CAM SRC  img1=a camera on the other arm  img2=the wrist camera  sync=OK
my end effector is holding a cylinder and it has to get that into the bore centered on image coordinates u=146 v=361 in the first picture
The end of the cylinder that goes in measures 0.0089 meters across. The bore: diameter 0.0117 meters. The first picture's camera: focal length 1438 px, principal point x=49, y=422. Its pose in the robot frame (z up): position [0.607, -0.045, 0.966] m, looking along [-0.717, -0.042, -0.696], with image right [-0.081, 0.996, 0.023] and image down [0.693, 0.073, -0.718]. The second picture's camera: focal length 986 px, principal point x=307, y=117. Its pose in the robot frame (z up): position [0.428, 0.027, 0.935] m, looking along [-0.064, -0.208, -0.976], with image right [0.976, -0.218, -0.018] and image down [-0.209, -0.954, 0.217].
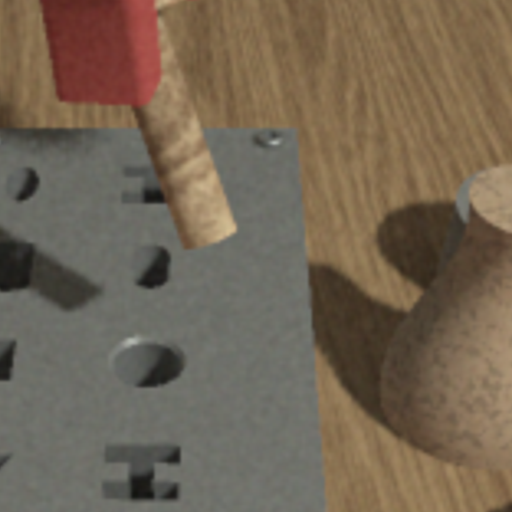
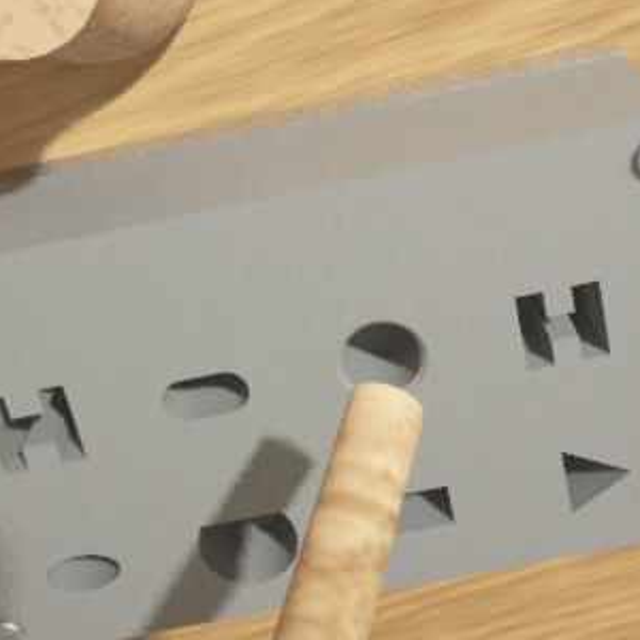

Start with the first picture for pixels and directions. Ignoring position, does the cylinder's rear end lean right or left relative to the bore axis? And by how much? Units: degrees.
left, 20°
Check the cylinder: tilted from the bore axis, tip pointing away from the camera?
no
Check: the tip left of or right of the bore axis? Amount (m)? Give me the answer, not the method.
right, 0.0102 m
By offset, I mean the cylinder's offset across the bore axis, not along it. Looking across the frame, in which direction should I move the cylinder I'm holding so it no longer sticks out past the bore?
To the left.
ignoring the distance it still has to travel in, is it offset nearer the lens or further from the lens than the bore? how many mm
nearer the lens, 0.7 mm
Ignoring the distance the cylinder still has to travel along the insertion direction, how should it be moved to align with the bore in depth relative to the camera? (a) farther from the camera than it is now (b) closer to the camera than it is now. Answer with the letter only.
a
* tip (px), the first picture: x=209, y=238
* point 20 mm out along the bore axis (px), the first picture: x=145, y=268
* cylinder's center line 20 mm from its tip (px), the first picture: x=166, y=117
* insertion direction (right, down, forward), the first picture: [0.06, 0.72, 0.69]
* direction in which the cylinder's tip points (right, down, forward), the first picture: [0.36, 0.89, 0.28]
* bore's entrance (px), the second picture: x=382, y=361
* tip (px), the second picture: x=386, y=405
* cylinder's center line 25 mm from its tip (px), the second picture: x=324, y=622
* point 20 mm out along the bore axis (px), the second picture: x=393, y=446
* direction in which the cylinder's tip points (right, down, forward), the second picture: [0.30, -0.66, 0.69]
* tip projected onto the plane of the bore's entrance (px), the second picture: x=371, y=299
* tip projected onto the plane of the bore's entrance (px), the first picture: x=206, y=364
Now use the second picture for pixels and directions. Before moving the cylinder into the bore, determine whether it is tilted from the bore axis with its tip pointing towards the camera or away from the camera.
towards
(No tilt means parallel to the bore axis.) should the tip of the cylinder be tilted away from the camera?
yes
